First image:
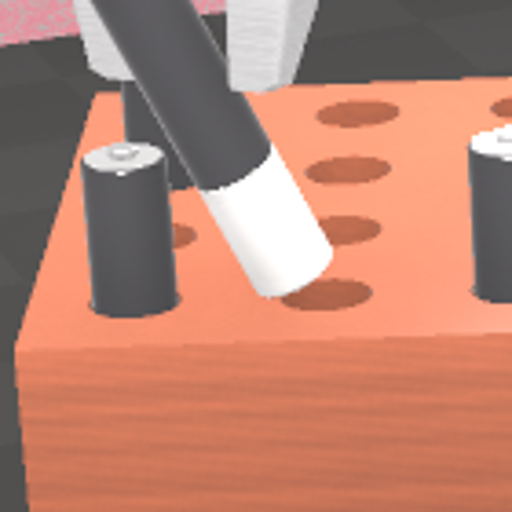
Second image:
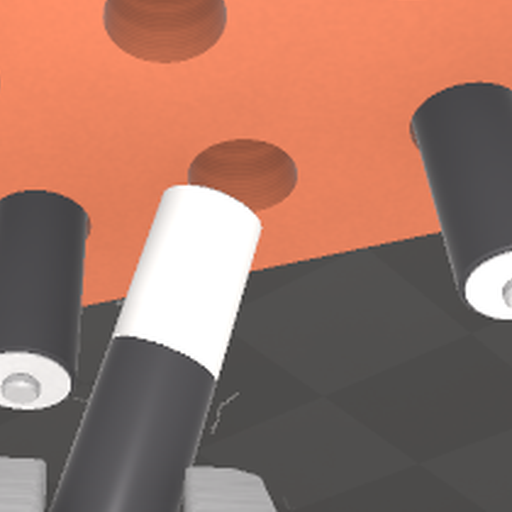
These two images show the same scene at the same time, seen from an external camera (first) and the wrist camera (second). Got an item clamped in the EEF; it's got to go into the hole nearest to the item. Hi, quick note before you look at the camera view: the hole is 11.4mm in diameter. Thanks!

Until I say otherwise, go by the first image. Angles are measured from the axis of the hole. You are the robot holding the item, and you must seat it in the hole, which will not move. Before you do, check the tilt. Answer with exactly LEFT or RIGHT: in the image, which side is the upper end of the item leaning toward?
LEFT

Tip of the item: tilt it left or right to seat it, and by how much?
Left by 24°

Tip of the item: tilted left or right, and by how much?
Right by 24°

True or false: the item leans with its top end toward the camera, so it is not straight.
True

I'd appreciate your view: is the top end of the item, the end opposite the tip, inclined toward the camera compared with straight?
Yes

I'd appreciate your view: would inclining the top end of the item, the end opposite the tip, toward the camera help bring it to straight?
No

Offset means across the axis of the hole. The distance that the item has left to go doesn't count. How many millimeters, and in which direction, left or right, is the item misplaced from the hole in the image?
3 mm, left

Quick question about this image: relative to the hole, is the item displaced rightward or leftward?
It's displaced leftward.

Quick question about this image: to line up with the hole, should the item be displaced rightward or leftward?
It should be displaced rightward.
